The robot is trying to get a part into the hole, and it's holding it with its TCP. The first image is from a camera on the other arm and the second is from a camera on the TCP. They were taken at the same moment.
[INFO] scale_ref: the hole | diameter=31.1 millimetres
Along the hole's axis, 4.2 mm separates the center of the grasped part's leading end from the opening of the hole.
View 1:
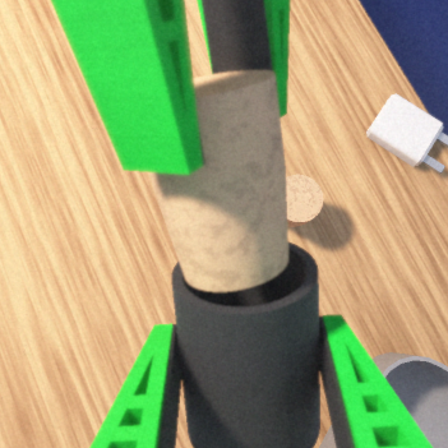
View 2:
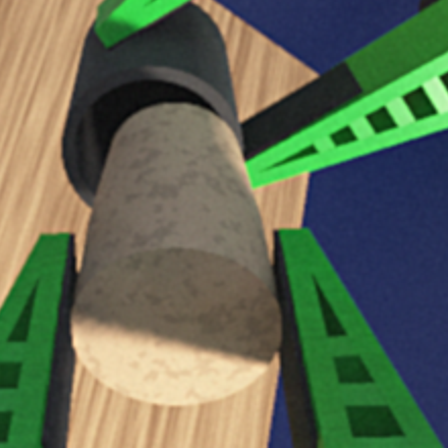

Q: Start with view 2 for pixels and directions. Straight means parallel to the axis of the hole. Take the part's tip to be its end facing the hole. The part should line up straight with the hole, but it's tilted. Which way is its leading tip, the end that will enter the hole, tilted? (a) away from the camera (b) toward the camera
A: b

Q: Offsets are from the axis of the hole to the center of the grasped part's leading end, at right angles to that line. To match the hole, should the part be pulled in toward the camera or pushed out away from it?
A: Pushed out

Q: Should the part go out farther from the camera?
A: Yes

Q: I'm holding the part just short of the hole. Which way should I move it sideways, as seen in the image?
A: Left.

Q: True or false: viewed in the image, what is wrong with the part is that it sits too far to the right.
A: True
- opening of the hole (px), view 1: (244, 270)
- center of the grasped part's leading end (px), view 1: (236, 264)
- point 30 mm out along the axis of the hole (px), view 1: (237, 157)
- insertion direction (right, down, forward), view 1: [0.06, 0.94, 0.33]
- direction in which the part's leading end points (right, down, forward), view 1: [0.17, 0.95, 0.24]
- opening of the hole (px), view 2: (151, 150)
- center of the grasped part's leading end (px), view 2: (174, 158)
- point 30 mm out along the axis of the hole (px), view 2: (149, 234)
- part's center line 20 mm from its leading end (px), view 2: (175, 226)
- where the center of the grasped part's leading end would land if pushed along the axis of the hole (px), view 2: (174, 147)
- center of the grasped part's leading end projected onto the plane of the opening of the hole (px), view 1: (237, 280)

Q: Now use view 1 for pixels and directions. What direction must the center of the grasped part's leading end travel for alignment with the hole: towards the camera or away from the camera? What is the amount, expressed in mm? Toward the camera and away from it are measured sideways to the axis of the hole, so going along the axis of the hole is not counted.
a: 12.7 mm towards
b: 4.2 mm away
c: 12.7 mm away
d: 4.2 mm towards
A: b

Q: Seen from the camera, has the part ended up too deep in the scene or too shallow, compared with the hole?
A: Too shallow
